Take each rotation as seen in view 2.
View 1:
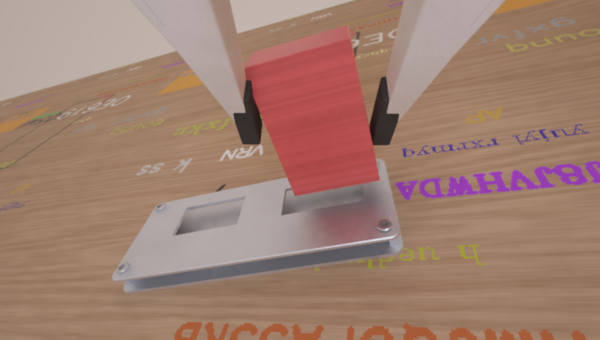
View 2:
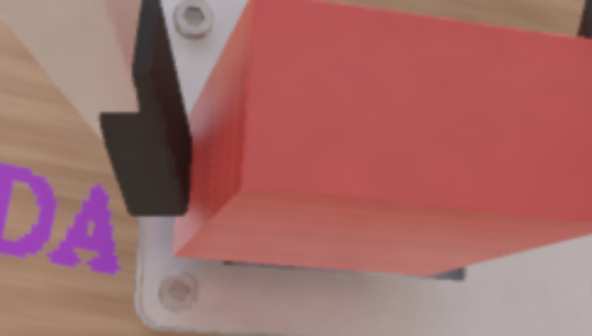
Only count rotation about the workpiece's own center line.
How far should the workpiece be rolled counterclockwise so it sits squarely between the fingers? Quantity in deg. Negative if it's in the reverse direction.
3

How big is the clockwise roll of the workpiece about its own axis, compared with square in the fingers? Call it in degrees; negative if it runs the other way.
3
